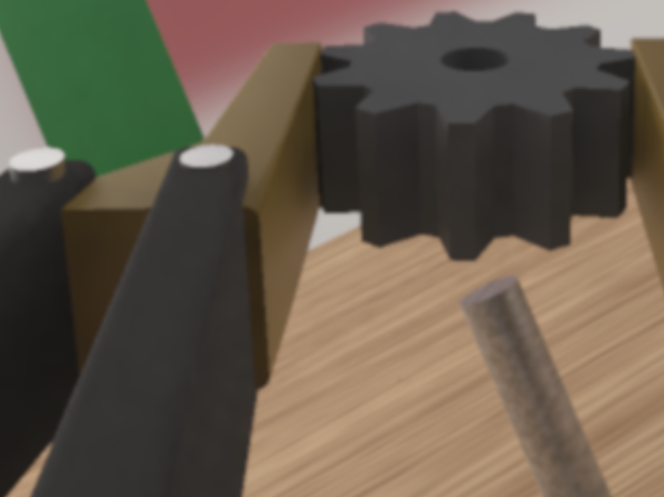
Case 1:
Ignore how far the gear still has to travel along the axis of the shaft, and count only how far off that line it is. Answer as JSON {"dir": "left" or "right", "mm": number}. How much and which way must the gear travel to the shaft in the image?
{"dir": "left", "mm": 4}

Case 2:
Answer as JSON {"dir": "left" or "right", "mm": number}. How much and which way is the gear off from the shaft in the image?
{"dir": "right", "mm": 4}

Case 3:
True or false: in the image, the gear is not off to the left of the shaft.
True

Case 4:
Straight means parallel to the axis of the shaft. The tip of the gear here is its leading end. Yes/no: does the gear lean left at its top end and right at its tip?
no

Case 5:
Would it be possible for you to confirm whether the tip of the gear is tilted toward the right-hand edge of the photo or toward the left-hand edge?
It is tilted toward the left-hand edge.

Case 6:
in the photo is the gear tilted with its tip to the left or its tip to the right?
left

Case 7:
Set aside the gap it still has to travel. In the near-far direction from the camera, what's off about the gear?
It's too near the camera.

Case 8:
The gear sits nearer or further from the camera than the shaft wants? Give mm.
Nearer, 6 mm.

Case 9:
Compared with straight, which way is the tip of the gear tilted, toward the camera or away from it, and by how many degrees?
Away from the camera, 21°

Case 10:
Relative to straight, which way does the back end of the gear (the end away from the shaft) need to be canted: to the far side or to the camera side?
Far side
